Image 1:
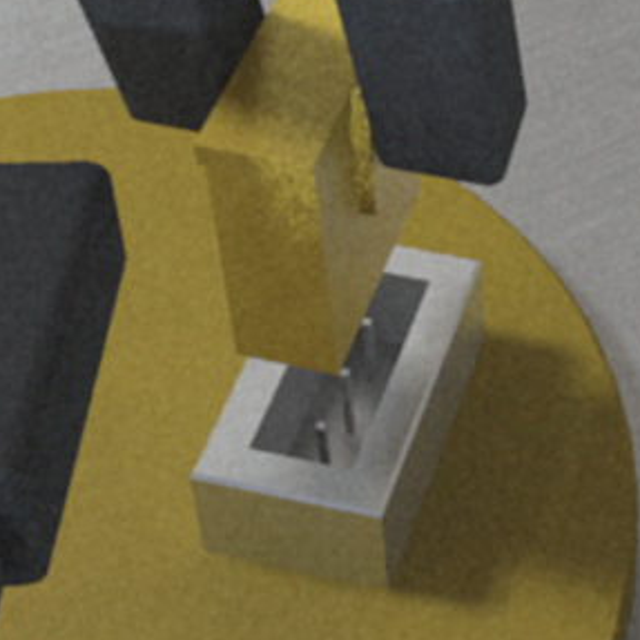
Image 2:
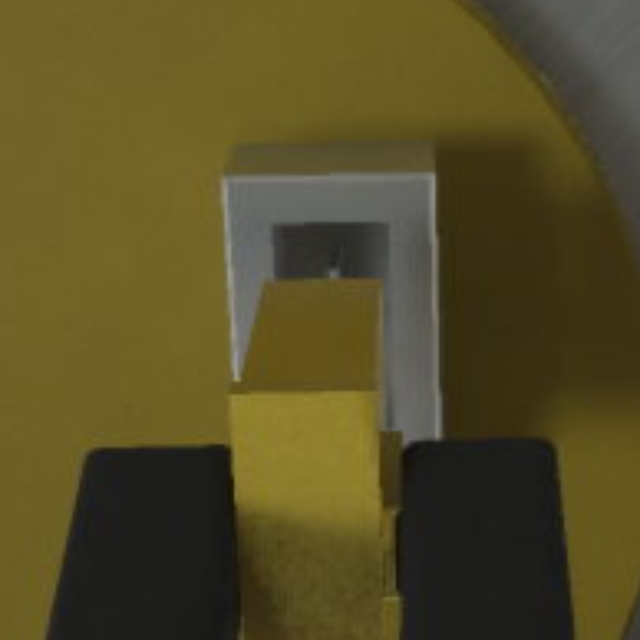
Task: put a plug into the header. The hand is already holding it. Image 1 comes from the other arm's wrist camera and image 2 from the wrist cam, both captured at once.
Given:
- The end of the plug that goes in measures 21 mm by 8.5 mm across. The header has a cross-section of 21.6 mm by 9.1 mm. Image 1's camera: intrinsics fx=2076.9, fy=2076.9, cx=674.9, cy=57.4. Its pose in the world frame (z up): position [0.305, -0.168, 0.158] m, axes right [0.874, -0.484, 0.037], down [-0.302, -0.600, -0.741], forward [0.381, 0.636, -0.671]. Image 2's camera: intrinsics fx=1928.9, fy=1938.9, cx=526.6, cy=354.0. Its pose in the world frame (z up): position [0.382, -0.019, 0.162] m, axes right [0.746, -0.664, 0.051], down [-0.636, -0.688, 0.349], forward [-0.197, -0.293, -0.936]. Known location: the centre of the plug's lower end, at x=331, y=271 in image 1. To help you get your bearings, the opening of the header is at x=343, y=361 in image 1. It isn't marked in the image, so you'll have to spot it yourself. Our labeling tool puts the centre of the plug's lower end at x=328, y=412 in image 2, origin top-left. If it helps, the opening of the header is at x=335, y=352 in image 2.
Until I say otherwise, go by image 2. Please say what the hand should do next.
It's lined up and straight, so guide it straight in.
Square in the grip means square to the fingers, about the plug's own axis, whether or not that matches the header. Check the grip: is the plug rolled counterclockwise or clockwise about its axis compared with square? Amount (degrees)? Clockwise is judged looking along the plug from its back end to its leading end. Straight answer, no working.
0 degrees
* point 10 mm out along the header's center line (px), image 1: x=334, y=284
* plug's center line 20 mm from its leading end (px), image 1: x=311, y=97
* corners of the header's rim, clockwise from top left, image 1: x=334, y=262, x=430, y=280, x=352, y=470, x=248, y=448
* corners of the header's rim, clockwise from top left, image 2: x=271, y=223, x=388, y=221, x=396, y=474, x=285, y=477
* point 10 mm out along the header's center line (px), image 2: x=330, y=398
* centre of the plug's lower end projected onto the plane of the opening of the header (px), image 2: x=335, y=355
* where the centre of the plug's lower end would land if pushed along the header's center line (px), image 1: x=341, y=363
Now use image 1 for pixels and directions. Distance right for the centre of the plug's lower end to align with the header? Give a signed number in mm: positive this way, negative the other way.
0.1
